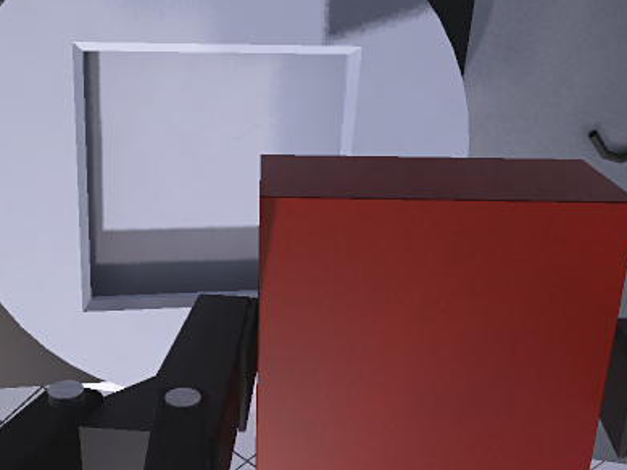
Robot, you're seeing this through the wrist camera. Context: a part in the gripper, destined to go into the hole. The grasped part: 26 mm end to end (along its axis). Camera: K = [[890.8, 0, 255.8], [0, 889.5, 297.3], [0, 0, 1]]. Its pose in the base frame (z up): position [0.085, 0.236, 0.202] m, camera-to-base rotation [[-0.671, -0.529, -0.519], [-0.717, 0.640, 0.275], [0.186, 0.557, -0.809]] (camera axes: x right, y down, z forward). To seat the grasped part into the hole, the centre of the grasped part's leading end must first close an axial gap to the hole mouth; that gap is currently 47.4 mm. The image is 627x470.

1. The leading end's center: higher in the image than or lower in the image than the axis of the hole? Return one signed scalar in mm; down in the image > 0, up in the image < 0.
8.8

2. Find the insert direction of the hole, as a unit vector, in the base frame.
[-0.09, 0.10, -0.99]

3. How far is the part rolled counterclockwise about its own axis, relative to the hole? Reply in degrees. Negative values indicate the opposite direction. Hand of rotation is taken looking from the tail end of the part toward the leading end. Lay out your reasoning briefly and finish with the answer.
Across its leading end, its midline runs from (258, 301) to (558, 306)
Matched to the hole, that would run from (258, 297) to (557, 310)
So it's rolled about 2° counterclockwise
Final answer: 2

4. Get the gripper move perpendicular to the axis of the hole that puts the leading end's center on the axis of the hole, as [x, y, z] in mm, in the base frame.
[25.5, 13.5, -1.0]

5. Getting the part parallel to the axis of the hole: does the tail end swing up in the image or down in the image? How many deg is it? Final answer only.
Down, 4°

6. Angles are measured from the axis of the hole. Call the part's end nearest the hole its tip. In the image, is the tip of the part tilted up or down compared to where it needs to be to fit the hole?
down

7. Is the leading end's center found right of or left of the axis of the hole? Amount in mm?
Right, 27.5 mm

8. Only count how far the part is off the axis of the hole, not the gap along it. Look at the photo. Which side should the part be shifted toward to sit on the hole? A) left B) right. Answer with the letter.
A

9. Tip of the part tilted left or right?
Right

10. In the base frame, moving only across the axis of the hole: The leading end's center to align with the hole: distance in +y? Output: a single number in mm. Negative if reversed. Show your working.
Move right ≈ -27.5 mm, along [-0.70, -0.71, -0.01]
Move down in the image ≈ -8.8 mm, along [-0.70, 0.70, 0.14]
y: -27.5 × -0.71 + -8.8 × 0.7 = 13.4 mm
Final answer: 13.4

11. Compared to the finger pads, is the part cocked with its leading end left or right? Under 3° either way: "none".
Left

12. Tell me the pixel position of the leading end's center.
(408, 303)

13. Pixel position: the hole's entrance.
(217, 184)

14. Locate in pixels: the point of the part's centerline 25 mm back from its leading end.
(431, 366)

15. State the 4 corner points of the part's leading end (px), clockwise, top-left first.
(260, 154), (581, 159), (538, 435), (256, 431)

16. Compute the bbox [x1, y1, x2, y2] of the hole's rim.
[82, 52, 351, 303]

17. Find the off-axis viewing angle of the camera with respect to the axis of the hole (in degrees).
21°

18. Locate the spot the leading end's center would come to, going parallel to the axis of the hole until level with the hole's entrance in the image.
(336, 212)
